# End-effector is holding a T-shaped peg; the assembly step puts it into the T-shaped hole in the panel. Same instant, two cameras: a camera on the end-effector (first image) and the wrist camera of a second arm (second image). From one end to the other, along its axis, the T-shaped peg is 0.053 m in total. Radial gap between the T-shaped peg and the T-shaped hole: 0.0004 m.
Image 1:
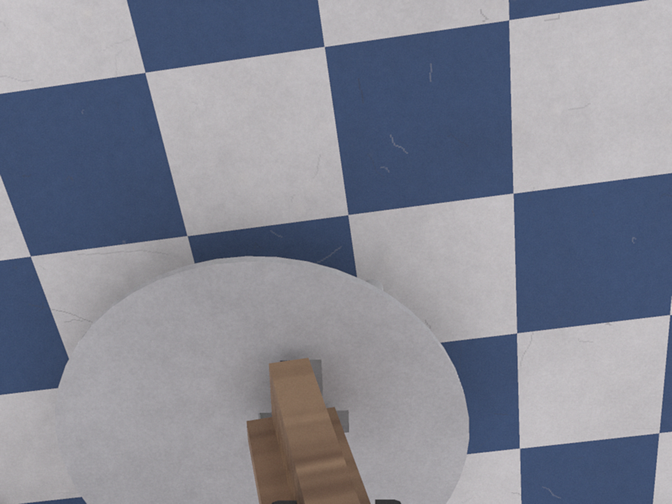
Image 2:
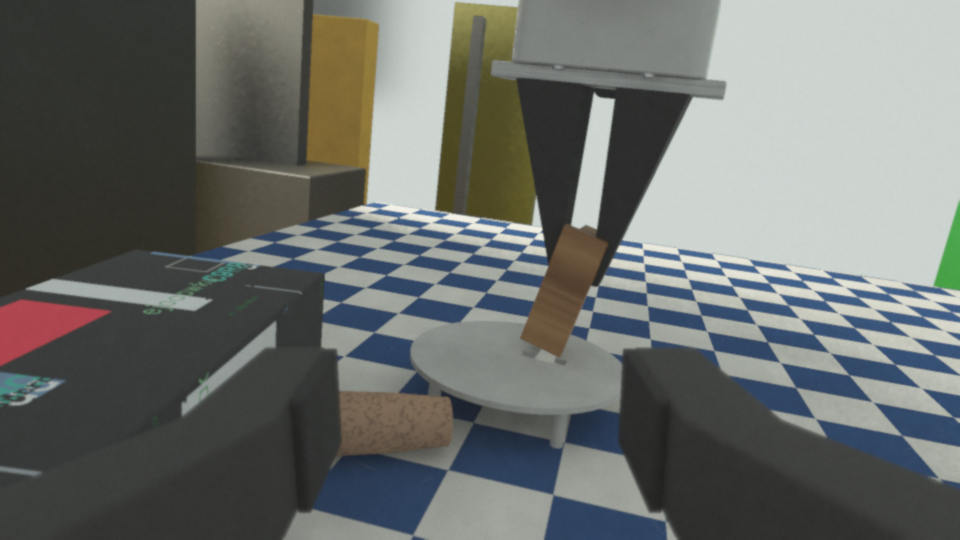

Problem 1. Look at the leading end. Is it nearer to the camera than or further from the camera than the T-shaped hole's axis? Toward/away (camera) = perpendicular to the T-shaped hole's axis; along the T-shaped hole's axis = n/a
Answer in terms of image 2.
Further
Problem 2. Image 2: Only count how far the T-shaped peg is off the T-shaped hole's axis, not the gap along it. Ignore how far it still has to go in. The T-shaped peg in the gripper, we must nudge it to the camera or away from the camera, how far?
To the camera, 3.4 mm.
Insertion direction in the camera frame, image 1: [-0.01, -0.43, 0.90]
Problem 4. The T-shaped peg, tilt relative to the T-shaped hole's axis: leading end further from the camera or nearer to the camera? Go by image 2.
Further
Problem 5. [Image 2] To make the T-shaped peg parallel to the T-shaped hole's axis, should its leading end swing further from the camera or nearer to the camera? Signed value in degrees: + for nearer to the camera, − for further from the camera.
3
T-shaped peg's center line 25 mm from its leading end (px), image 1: (315, 485)
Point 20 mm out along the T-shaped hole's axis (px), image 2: (553, 309)
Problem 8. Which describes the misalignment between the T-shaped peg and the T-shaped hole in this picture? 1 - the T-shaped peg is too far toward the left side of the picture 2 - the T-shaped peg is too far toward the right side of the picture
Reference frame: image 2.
1
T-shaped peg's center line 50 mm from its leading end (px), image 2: (587, 238)
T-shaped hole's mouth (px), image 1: (302, 398)
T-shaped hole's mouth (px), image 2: (547, 353)
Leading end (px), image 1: (290, 398)
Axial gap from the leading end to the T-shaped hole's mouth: 3.9 mm
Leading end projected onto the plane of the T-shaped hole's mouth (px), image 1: (291, 386)
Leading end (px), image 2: (545, 341)
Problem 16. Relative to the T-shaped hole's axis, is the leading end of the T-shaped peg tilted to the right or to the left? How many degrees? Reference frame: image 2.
Left, 13°
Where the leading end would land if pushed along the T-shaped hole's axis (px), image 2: (543, 349)
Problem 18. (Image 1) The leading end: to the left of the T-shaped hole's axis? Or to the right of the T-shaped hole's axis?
Left
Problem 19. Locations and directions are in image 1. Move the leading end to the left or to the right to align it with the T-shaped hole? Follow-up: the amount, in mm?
Right, 2.5 mm
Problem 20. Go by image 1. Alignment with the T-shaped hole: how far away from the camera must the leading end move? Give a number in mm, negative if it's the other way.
2.8
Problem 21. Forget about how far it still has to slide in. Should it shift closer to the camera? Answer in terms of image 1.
No
